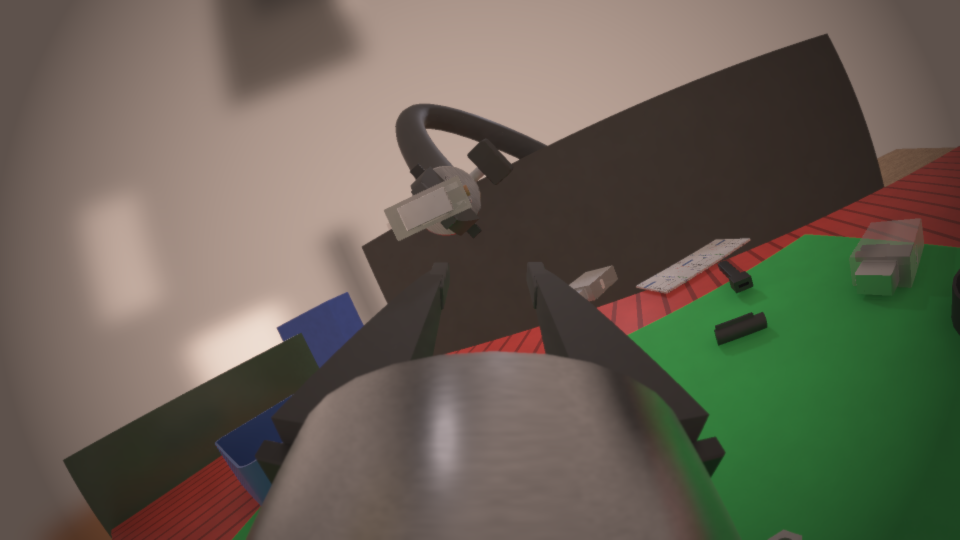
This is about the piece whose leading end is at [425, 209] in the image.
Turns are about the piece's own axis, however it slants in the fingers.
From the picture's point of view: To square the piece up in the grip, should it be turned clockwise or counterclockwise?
Counterclockwise
